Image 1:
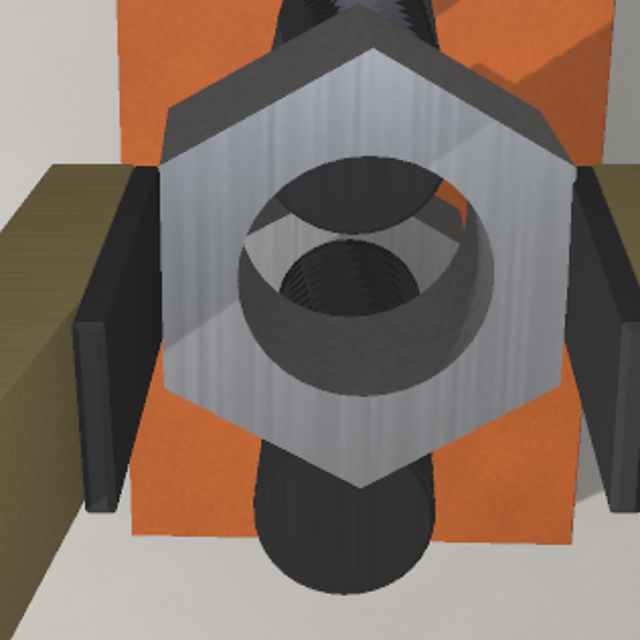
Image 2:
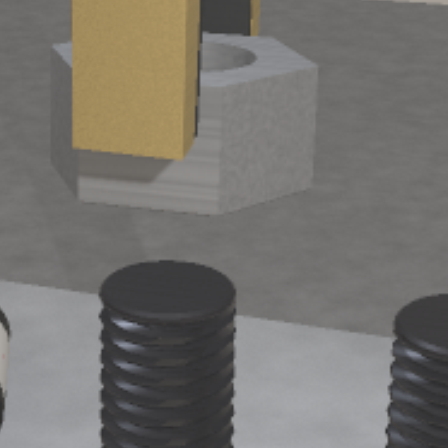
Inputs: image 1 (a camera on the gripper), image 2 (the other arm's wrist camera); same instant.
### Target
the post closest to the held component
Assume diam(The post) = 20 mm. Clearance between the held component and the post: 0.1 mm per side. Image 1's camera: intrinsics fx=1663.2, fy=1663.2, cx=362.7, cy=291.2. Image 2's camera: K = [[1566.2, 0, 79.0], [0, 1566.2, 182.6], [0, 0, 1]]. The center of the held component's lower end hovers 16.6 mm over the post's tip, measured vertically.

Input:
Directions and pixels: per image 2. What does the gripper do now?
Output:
Swing the held component's tail end 4° closer to the camera, pivoting on its leading end. Move the held component 0.0013 m left. Then push it straight on.
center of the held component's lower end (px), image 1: (352, 210)
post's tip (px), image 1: (353, 143)
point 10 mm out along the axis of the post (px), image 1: (353, 174)
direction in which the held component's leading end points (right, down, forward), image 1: [-0.07, -0.36, 0.93]
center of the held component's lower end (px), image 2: (177, 176)
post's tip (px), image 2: (167, 286)
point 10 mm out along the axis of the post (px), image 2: (168, 220)
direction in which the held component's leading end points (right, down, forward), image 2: [-0.01, 0.96, 0.29]
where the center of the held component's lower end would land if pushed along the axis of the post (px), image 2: (176, 287)
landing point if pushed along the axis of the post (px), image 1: (353, 156)
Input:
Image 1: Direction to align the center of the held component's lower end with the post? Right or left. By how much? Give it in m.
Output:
0.0000 m
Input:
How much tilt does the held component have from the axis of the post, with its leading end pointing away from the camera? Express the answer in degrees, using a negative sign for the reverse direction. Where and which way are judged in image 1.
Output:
0
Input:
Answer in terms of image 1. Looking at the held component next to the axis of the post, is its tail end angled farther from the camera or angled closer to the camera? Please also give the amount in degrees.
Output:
0°
